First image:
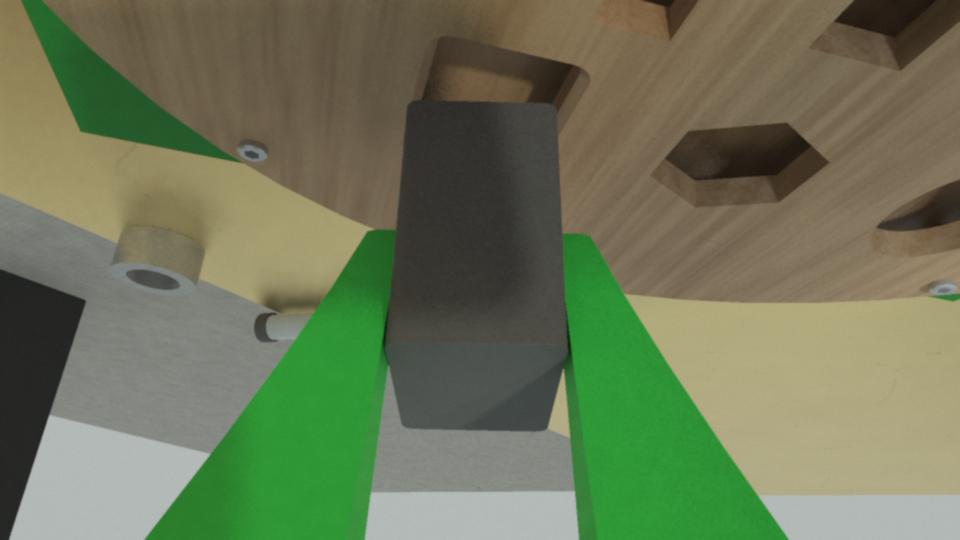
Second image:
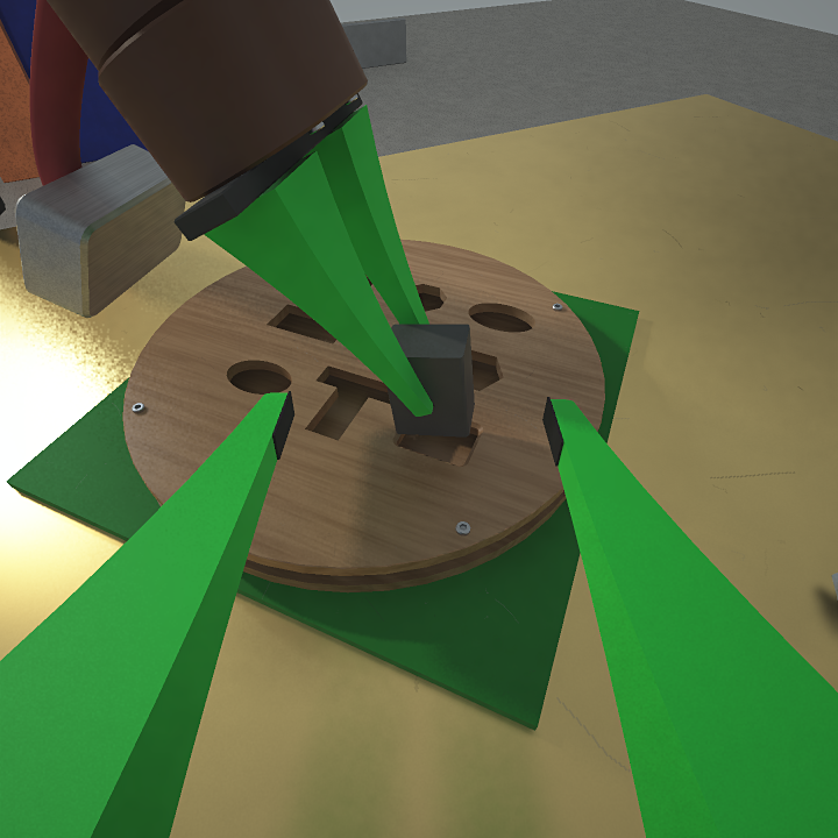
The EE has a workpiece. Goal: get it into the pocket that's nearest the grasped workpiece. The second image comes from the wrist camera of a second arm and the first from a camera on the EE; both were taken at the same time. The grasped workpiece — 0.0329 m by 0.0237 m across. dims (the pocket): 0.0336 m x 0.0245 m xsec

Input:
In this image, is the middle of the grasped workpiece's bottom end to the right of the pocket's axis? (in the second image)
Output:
no
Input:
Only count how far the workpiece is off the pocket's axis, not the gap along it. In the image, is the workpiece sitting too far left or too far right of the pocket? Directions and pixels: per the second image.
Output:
Left
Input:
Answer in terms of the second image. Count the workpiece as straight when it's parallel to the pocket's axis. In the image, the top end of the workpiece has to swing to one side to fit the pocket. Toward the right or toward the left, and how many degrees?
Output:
Toward the right, 6.9°
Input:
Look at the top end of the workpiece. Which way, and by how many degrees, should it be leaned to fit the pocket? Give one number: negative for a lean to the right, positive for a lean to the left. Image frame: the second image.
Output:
-6.9°
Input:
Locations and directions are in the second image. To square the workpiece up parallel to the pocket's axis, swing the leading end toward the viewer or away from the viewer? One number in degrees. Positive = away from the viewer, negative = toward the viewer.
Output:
5.2
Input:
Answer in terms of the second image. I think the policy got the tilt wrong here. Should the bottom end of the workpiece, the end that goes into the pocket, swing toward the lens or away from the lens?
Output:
away
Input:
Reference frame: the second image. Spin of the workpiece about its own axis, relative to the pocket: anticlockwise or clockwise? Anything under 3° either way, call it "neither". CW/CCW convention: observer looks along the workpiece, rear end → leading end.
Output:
anticlockwise
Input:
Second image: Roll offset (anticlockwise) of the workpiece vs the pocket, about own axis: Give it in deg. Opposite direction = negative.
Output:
12.8
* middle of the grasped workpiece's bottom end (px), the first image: [480, 168]
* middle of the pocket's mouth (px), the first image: [488, 115]
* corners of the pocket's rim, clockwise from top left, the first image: [438, 40], [584, 74], [526, 173], [408, 149]
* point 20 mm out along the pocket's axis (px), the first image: [477, 212]
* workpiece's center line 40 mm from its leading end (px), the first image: [475, 381]
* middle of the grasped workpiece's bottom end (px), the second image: [436, 417]
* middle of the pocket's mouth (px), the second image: [438, 434]
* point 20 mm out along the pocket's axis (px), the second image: [439, 405]
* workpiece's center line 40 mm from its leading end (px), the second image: [426, 343]
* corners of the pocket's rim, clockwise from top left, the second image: [416, 407], [480, 427], [463, 465], [394, 442]
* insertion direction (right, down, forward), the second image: [0.00, 0.67, 0.74]
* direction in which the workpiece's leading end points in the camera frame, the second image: [0.12, 0.73, 0.67]
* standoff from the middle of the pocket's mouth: 12.1 mm
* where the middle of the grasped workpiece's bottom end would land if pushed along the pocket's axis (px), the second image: [435, 434]
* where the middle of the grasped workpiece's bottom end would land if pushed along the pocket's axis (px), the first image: [486, 110]
